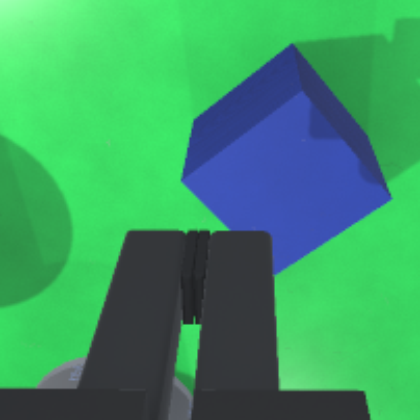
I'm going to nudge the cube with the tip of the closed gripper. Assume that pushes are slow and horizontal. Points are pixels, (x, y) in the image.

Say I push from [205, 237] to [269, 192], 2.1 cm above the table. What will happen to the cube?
It slides, and turns counterclockwise by about 25° (seen from above).
